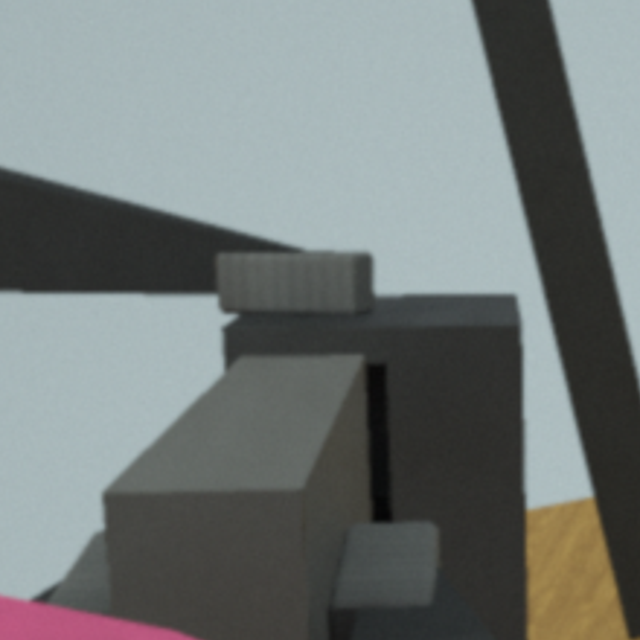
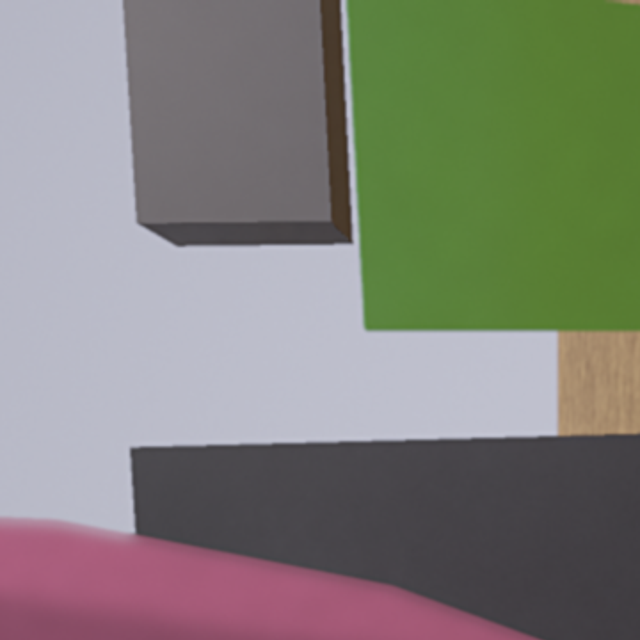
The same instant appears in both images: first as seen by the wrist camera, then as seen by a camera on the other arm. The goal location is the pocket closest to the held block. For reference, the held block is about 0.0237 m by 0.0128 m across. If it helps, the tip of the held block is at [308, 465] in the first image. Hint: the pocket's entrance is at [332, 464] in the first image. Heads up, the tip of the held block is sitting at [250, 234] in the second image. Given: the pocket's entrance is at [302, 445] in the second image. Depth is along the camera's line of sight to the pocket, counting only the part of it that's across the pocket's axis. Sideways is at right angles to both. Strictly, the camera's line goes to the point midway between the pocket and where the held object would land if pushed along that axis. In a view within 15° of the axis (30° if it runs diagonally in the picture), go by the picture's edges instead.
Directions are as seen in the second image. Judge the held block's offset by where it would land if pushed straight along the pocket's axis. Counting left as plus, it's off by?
5.0 mm
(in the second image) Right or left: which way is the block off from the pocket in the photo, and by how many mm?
Left, 5.0 mm
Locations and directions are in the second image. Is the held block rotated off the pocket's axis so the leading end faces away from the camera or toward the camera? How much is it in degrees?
1 degree toward
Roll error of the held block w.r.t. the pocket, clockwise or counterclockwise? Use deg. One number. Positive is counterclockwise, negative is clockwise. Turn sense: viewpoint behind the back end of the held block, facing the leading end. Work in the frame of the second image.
0
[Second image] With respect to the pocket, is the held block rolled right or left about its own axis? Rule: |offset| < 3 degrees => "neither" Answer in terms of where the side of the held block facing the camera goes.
neither
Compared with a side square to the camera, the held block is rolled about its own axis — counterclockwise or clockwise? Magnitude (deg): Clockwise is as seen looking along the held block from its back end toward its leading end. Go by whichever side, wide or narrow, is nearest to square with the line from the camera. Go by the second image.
16 degrees clockwise
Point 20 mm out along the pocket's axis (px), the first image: [316, 497]
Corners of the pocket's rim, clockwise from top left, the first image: [268, 364], [386, 362], [393, 560], [278, 563]
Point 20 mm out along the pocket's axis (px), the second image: [294, 294]
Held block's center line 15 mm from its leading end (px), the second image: [244, 119]
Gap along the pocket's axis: 27.9 mm
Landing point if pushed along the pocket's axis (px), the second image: [262, 446]
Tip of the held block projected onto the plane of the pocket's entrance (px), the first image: [330, 422]
